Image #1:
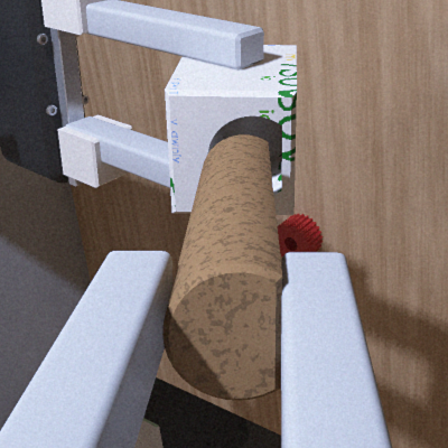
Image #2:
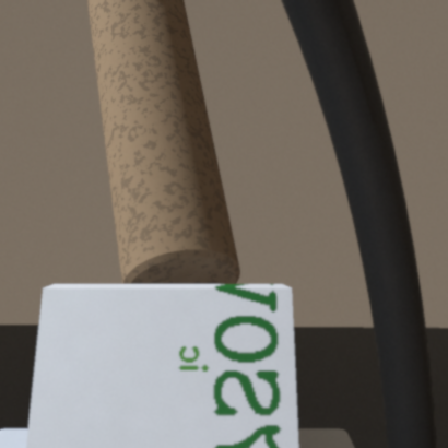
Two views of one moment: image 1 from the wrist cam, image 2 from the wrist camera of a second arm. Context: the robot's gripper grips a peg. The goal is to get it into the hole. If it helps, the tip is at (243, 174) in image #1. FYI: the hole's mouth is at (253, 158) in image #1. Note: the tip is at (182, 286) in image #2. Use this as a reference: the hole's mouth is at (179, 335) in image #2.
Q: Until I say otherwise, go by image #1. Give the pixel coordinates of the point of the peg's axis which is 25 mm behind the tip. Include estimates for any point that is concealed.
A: (243, 198)
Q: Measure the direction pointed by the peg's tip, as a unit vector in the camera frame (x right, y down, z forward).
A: [-0.04, -0.24, 0.97]
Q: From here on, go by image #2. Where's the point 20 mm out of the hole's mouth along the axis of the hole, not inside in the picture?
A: (181, 257)
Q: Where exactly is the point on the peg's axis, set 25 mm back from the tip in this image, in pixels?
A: (168, 197)
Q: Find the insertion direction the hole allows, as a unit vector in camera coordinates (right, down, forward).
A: [0.00, 0.93, -0.36]
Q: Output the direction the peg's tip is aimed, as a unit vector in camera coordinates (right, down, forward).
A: [0.17, 0.89, -0.41]
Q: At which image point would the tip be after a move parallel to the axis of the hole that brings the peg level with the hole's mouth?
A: (182, 331)
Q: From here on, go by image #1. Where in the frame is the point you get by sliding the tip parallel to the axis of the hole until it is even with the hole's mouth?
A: (246, 160)
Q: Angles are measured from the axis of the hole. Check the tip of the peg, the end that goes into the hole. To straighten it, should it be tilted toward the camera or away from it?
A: Toward the camera
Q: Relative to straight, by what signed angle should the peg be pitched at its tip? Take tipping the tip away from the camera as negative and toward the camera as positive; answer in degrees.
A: +10.0°
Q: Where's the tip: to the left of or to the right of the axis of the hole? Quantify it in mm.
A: 2.4 mm left
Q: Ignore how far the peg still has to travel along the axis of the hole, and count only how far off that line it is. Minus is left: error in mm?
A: -2.4 mm
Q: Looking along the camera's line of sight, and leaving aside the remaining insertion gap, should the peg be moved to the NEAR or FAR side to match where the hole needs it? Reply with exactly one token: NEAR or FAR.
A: NEAR
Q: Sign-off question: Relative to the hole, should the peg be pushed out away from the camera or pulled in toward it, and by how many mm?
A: In toward the camera, 1.0 mm
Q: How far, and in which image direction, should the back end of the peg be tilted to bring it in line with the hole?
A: 2.1° to the left
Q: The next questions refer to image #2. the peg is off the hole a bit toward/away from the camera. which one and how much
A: toward, 2.5 mm
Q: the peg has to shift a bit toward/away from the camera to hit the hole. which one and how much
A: away, 2.5 mm
